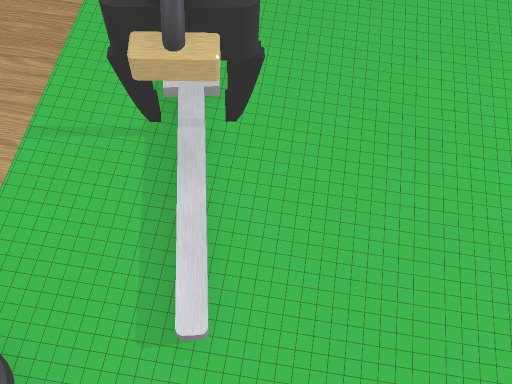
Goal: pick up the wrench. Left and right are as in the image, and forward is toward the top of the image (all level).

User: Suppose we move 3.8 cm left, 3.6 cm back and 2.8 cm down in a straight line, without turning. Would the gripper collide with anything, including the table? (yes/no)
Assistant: yes
